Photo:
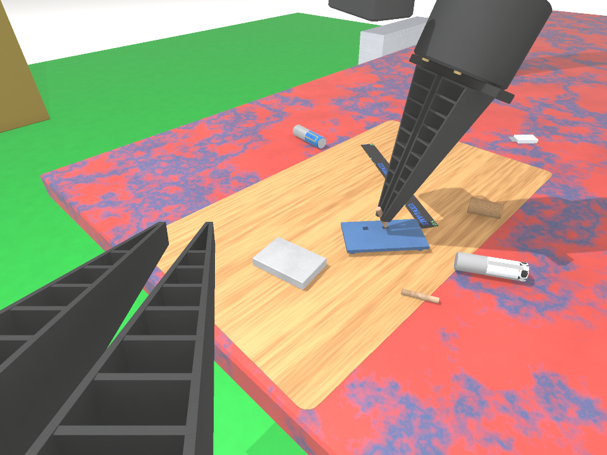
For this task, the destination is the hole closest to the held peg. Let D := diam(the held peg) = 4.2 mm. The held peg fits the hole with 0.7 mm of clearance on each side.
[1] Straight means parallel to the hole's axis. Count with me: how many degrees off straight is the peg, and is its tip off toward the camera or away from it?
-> 24 degrees, away from the camera.
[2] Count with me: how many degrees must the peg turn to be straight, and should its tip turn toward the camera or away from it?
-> 24 degrees, toward the camera.
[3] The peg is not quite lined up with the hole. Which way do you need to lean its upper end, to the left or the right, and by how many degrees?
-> To the right, 17°
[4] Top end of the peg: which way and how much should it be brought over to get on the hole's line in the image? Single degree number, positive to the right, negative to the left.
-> 17°
